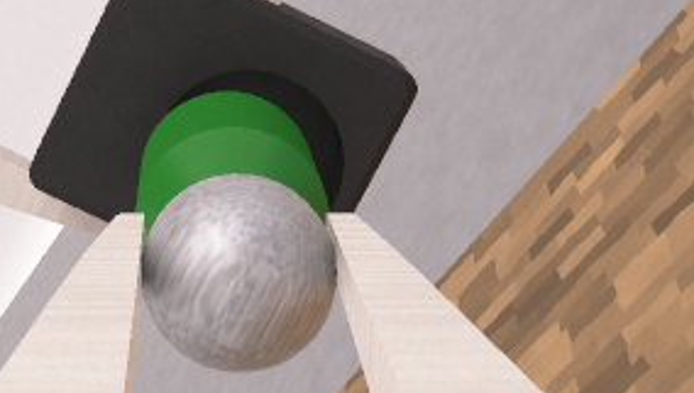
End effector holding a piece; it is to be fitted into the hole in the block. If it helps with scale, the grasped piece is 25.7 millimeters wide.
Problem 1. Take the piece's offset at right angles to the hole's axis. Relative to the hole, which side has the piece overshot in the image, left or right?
Left

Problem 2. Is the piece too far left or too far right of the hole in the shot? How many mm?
Left, 3.4 mm

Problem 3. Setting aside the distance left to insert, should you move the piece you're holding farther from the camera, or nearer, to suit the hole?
Farther
